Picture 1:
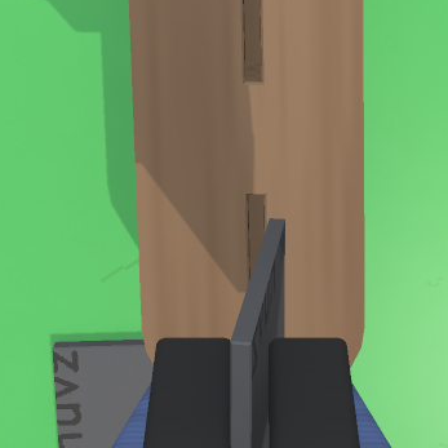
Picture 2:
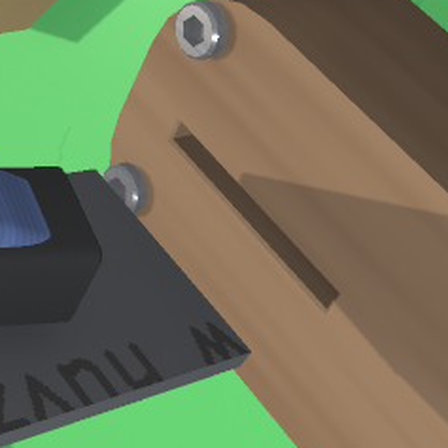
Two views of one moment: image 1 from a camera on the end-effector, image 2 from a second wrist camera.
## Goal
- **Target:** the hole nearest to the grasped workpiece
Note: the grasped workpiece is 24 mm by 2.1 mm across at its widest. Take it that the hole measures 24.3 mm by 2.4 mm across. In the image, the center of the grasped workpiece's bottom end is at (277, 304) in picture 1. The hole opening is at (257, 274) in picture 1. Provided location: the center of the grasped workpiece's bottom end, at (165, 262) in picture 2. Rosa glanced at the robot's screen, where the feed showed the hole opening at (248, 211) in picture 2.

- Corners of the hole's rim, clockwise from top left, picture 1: (247, 195), (264, 195), (267, 352), (251, 352)
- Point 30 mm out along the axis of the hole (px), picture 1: (259, 402)
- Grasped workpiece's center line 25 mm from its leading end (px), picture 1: (250, 416)
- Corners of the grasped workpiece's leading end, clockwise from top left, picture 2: (96, 168), (253, 351), (241, 366), (87, 183)
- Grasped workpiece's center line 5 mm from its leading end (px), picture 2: (130, 271)
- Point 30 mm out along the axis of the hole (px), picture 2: (3, 282)
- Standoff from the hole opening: 11 mm
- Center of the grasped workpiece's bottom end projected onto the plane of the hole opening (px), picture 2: (245, 238)
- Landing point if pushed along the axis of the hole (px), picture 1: (274, 266)

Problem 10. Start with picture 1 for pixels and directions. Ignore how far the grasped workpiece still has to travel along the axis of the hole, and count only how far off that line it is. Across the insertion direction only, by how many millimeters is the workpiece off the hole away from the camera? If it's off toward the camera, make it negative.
-1 mm

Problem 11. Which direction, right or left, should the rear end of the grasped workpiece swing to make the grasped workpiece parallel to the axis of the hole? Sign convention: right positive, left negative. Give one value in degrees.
8

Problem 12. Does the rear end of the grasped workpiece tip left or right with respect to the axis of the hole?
Left

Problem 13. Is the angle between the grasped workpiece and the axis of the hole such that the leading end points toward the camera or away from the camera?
Away

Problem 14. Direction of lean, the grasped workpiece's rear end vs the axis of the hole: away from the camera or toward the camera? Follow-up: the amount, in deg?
Toward, 2°
